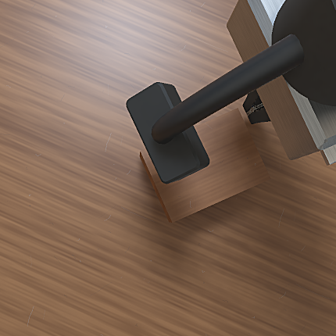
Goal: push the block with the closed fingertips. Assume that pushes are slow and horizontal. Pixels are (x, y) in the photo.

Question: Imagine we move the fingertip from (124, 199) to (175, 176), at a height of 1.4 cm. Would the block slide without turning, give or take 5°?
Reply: Yes.
